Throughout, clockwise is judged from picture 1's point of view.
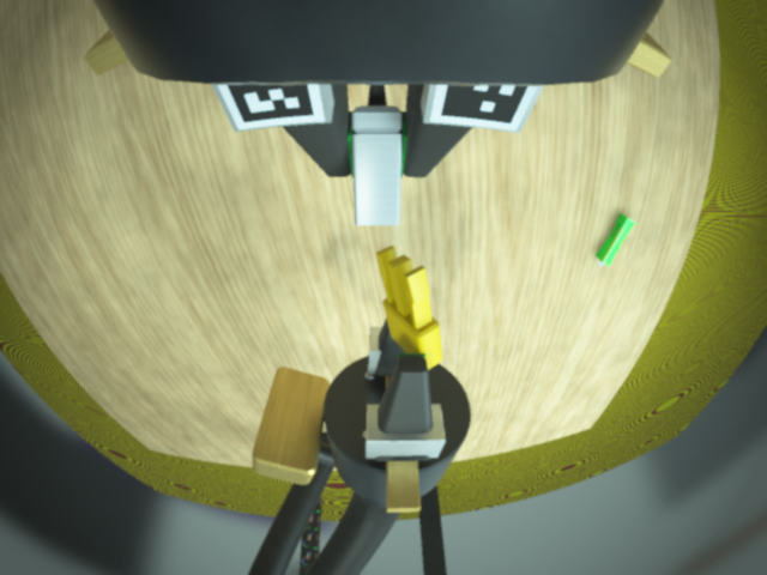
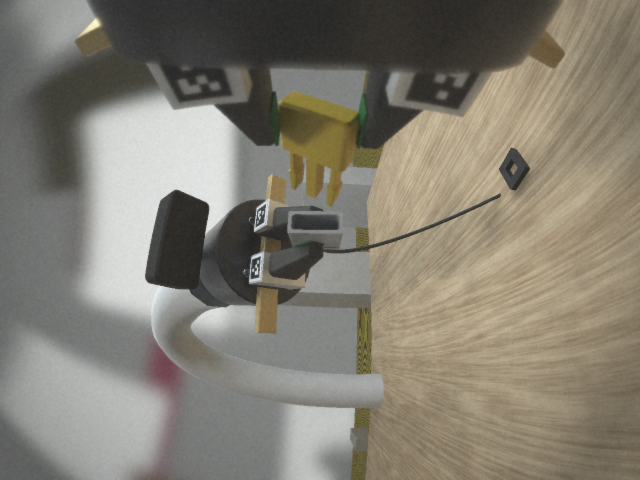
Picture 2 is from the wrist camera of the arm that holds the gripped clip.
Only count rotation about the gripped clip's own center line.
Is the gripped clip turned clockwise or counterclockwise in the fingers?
Counterclockwise
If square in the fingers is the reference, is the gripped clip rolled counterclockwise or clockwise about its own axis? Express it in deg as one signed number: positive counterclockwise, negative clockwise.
29
